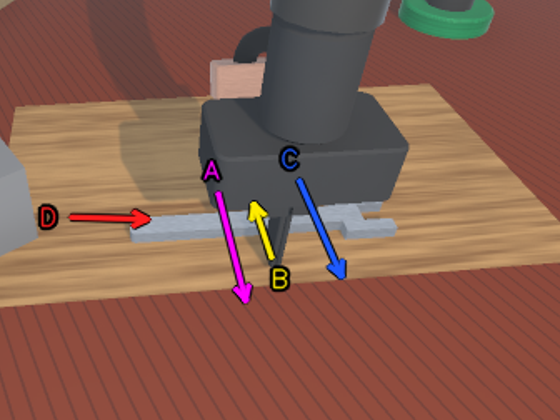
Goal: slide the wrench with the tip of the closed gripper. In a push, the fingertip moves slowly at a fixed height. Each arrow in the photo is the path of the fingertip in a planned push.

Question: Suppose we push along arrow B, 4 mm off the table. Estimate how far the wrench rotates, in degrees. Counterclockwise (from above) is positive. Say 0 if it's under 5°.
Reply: -22
